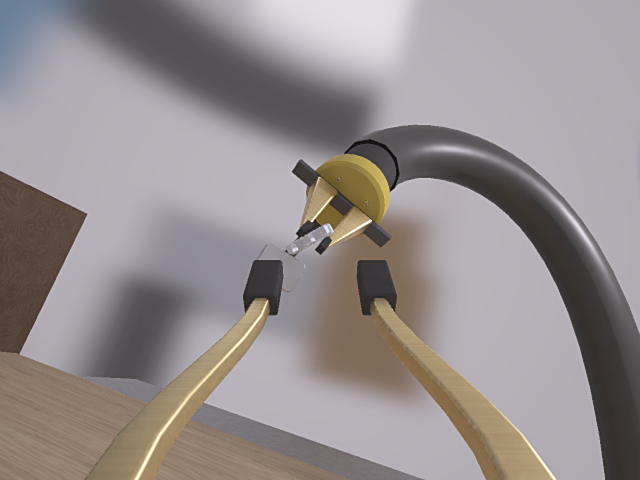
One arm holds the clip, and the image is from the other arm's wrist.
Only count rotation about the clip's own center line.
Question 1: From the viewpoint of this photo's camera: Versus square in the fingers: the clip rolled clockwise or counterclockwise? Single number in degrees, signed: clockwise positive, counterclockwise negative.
21

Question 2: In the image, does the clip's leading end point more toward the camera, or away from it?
Toward

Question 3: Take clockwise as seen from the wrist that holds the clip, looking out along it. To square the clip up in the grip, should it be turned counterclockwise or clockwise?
Clockwise

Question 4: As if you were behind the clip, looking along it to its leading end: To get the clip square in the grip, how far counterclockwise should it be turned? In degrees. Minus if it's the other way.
-21

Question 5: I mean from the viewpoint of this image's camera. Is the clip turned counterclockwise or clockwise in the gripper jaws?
Clockwise
